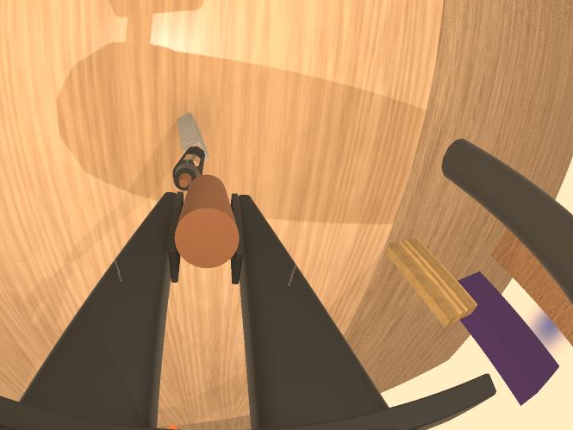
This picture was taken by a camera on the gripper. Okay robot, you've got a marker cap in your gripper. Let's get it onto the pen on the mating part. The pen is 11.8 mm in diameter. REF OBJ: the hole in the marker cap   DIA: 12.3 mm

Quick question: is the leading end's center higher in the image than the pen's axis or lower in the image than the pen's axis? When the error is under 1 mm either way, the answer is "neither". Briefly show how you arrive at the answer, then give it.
Leading end at [206, 193], pen at [183, 183]
Gap along the axis ≈ 9.3 mm
Pushed straight on, it lands at [206, 188]
Its miss has a component of 5.1 px toward the bottom of the picture
Scale that way ≈ 2.3 px/mm
Offset = 5.1 / 2.3 = 2.2 mm
Answer: Lower

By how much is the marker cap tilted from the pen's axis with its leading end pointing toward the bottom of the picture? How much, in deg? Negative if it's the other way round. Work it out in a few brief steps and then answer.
Leading end at [206, 193]
50 mm back along its center line: [206, 237]
If it were straight, that would be at [204, 242]
The difference has a component of 5.4 px toward the top of the picture
At about 3.83 px/mm, that's 5.4 / 3.83 = 1.4 mm
Its tail end leans asin(1.4 / 50) = 2° that way, so its leading end points toward the bottom of the picture
Answer: +2

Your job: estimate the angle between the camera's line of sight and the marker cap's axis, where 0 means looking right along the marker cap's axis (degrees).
12

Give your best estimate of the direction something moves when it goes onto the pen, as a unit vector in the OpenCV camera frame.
[-0.07, -0.26, 0.96]

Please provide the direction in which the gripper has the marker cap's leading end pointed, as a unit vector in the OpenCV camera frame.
[-0.08, -0.23, 0.97]
